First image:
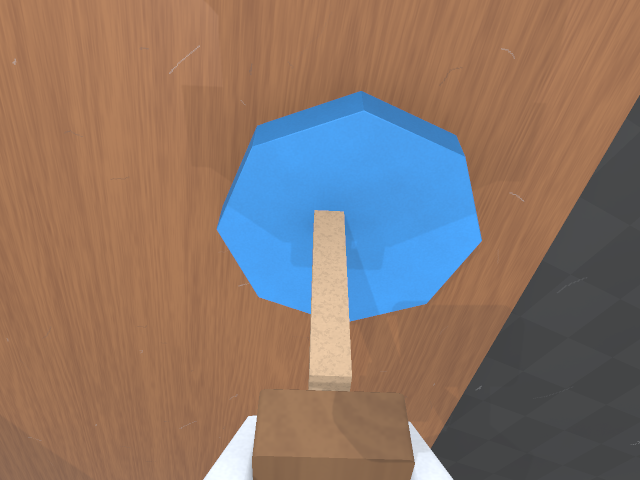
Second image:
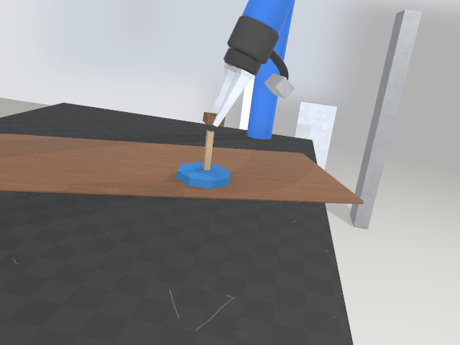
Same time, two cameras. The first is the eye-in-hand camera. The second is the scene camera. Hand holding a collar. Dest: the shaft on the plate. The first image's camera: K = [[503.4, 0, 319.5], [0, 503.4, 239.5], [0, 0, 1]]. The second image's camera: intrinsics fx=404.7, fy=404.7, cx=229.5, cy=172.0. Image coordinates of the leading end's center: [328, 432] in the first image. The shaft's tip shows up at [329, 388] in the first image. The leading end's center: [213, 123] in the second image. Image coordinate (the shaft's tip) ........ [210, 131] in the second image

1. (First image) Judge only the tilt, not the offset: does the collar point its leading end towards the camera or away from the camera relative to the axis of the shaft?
Away
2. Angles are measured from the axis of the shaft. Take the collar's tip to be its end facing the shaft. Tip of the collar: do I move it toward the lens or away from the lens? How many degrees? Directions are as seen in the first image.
Toward the lens, 3°
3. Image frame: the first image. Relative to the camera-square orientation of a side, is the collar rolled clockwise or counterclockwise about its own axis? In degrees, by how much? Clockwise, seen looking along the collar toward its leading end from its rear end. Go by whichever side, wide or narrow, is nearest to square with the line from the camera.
Clockwise, 4°
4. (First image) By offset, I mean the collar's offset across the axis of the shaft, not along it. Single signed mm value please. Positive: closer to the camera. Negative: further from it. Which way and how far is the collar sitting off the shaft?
3.2
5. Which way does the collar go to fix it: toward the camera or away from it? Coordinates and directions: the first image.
Away from the camera, 3.2 mm.
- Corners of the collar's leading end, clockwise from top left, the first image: [259, 387], [405, 392], [386, 470], [262, 466]
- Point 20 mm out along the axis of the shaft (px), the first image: [330, 470]
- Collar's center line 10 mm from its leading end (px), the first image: [329, 477]
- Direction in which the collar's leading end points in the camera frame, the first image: [0.00, -0.59, 0.81]
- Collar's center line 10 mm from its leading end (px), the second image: [214, 117]
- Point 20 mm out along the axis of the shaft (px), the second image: [211, 119]
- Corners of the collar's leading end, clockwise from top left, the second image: [202, 120], [219, 122], [224, 126], [206, 124]
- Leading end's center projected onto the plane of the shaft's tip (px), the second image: [212, 131]
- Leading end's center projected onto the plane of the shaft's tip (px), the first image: [328, 380]
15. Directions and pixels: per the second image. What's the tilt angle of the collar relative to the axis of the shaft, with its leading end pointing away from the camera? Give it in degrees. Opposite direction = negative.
-1
